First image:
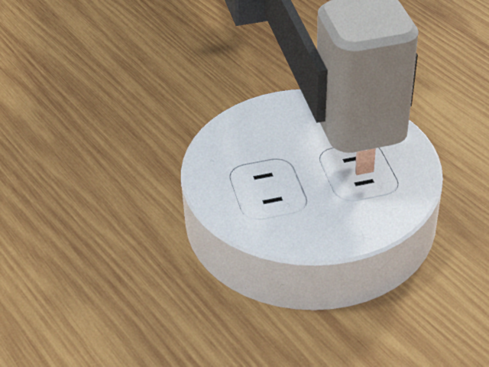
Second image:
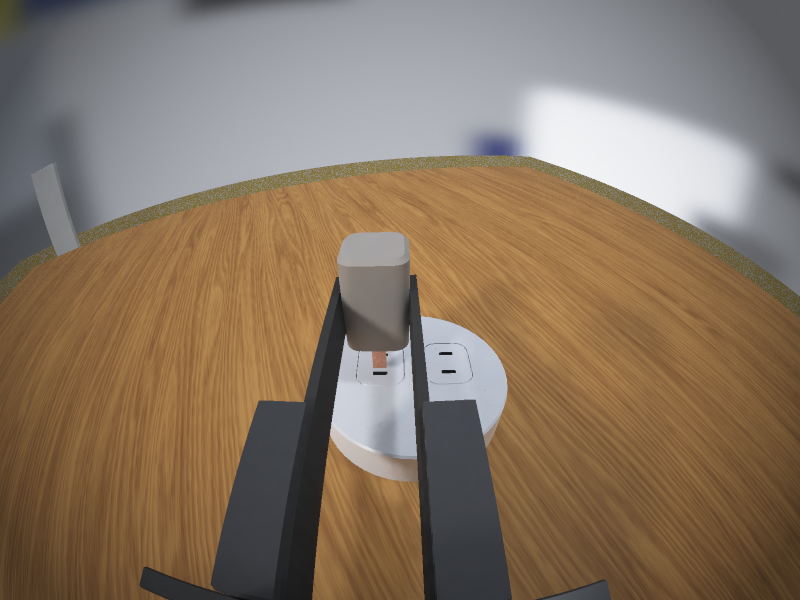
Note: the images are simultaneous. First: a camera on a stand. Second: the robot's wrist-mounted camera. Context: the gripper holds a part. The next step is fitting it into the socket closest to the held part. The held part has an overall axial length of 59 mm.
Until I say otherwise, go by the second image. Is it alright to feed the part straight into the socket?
Yes. It's lined up and straight, so slide it straight in.

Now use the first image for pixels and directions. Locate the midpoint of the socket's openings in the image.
[358, 170]

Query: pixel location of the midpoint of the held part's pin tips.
[358, 161]

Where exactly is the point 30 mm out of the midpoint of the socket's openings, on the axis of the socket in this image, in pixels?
[362, 103]

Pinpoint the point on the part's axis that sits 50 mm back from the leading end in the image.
[366, 41]

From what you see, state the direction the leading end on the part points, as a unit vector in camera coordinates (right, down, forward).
[0.03, 0.73, 0.68]

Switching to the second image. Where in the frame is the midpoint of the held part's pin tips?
[380, 358]

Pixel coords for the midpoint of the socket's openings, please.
[380, 363]

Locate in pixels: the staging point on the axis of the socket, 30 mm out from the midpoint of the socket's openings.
[377, 315]

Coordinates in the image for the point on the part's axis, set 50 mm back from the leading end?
[375, 266]

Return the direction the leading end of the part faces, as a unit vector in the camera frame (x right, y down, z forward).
[0.00, 0.81, 0.59]

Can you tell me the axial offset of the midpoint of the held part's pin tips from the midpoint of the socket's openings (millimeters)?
4.2 mm

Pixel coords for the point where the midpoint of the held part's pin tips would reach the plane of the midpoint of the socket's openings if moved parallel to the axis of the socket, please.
[380, 364]

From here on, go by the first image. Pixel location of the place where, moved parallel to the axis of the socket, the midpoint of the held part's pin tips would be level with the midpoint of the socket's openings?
[357, 170]
